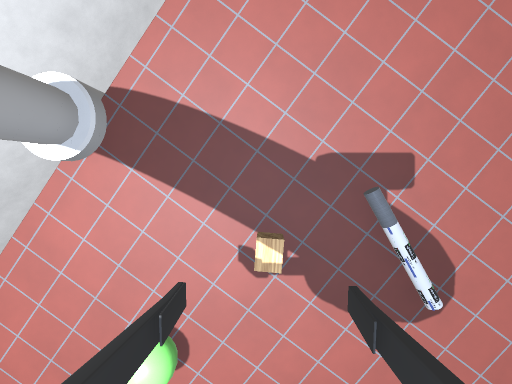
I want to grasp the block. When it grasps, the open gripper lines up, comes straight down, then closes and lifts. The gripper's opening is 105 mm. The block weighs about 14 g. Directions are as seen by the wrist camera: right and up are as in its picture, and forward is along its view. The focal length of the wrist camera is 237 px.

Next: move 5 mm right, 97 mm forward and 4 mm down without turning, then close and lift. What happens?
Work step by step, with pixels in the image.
Open fingertips: [217, 259] and [317, 261]
Their height above the table: 13 mm
Way in: clear.
The fingers overlap it by 11 mm from their tips.
Width at the pads: 28 mm
Once gripped, the pads press on it head-on.
Weight: about 14 g
Center of mass: [268, 251], 10 mm horizontally from the middle of where it's gripped
The pads can hold that.
Answer: It's held firmly, and lifts cleanly.

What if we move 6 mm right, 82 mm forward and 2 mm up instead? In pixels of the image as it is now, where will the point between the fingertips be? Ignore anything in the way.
[268, 257]
